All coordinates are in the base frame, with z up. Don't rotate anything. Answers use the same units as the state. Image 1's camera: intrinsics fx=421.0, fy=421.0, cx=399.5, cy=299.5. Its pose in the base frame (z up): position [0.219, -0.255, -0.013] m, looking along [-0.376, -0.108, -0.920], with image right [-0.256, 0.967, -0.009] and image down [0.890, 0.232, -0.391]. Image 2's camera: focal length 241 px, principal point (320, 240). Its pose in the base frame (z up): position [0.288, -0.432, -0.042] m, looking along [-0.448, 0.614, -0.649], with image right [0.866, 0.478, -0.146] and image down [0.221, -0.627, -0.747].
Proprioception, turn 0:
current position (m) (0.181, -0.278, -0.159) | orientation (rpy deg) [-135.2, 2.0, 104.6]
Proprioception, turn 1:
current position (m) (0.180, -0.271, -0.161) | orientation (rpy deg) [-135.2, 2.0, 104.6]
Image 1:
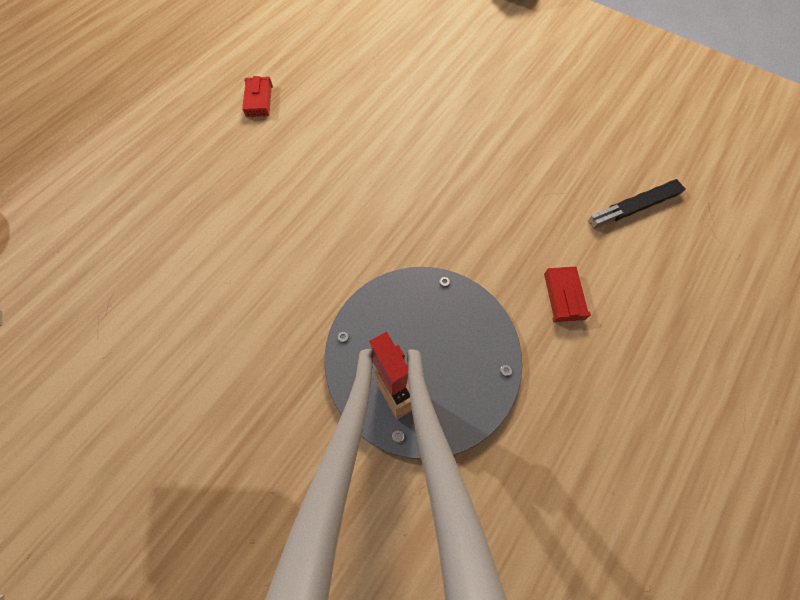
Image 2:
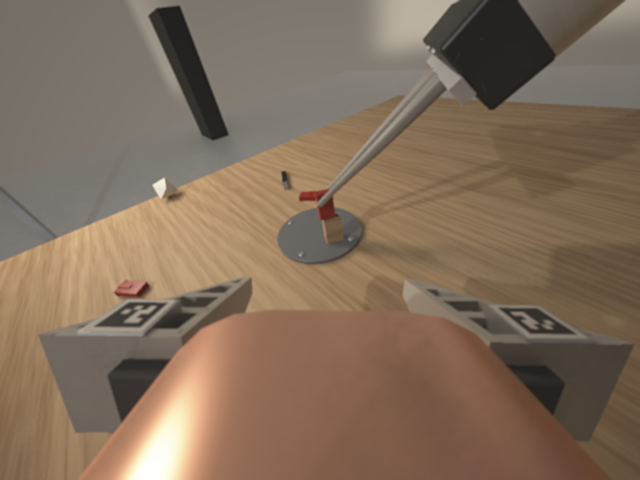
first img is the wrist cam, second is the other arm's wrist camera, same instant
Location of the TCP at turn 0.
(0.181, -0.278, -0.159)
